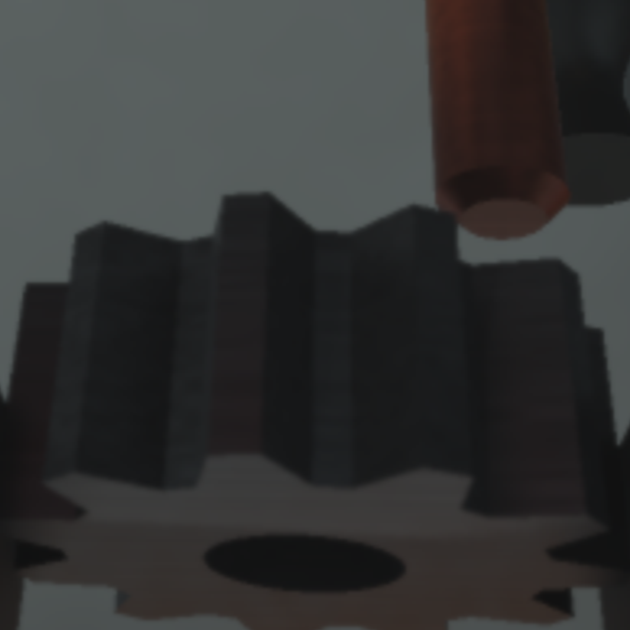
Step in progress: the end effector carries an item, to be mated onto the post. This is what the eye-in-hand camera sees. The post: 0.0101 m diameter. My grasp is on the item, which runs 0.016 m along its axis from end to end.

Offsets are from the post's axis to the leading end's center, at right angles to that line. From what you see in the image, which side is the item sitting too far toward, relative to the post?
The left
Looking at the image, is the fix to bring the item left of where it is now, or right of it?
The fix is to bring it right.
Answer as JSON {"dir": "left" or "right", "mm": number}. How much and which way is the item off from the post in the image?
{"dir": "left", "mm": 14.6}
